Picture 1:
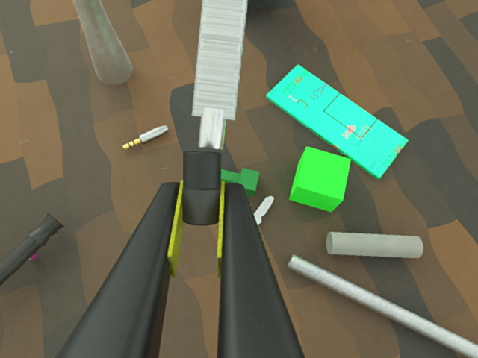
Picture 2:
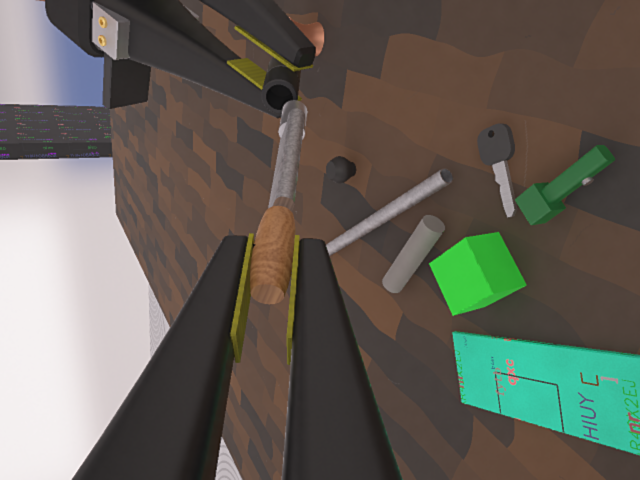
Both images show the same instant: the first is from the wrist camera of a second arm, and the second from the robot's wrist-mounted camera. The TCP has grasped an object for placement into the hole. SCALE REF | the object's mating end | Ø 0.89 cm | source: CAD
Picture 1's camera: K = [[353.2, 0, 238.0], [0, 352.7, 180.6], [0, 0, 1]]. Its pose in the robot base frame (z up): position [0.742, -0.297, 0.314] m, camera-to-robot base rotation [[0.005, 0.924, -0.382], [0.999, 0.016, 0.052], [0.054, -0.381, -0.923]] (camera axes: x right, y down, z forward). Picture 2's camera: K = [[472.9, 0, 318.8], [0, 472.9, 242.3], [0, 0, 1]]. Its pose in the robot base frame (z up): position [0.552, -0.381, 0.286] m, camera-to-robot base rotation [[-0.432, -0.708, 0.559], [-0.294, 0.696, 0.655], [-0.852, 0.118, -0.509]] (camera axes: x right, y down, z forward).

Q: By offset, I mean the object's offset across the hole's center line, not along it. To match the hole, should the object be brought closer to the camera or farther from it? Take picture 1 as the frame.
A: Closer
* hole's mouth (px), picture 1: (202, 151)
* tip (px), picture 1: (210, 148)
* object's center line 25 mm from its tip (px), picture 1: (217, 76)
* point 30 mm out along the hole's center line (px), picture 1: (203, 60)
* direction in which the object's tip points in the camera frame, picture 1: [-0.11, 0.99, 0.10]
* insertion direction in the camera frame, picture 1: [-0.02, 0.99, 0.10]
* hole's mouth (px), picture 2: (279, 97)
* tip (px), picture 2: (295, 110)
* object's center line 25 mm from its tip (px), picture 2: (288, 153)
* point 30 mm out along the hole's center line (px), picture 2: (271, 142)
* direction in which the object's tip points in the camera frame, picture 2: [0.05, -0.74, 0.67]
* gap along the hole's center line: 1.3 mm
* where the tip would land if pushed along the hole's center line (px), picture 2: (295, 109)
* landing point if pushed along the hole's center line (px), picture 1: (210, 151)
